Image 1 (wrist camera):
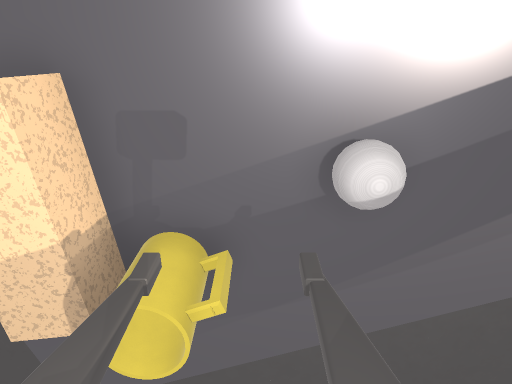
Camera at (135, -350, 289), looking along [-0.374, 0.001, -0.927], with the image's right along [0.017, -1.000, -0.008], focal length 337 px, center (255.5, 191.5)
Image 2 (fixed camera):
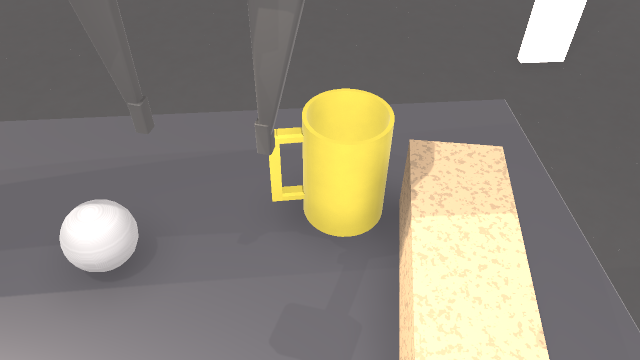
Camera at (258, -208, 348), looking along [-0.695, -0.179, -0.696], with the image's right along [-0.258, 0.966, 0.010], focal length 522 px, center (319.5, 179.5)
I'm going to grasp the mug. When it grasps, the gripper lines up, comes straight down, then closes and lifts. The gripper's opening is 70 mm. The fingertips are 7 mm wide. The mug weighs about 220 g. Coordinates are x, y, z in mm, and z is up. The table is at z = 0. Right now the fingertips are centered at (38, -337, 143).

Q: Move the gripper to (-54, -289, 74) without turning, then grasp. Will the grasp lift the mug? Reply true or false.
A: true

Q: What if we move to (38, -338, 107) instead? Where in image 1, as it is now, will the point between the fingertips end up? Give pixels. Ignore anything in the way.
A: (236, 226)

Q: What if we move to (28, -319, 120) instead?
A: (201, 251)
